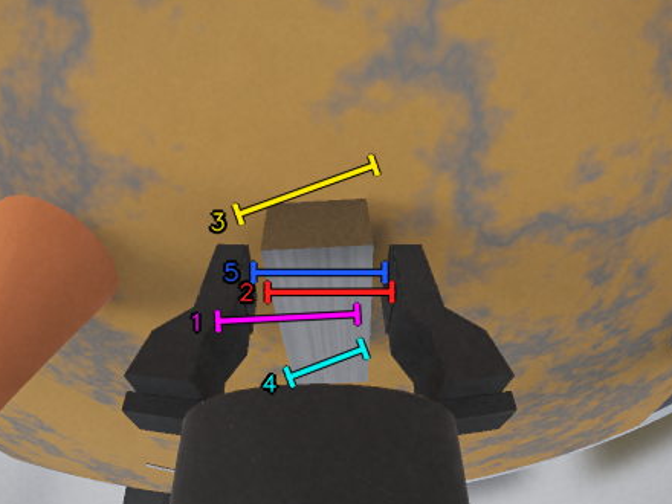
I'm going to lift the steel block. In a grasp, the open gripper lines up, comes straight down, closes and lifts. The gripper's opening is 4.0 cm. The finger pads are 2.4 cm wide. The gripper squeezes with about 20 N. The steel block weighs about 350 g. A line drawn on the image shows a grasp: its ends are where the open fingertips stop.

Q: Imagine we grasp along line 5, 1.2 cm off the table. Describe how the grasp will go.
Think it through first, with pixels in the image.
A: Open fingertips: (253, 272) and (384, 272)
Way in: clear.
The fingers overlap it by 0.8 cm from their tips.
Width at the pads: 3.0 cm
Once gripped, the pads press on it head-on.
Weight: about 350 g
Center of mass: (325, 308), 2.1 cm horizontally from the middle of where it's gripped
The pads can hold that.
Answer: It's held firmly, and lifts cleanly.
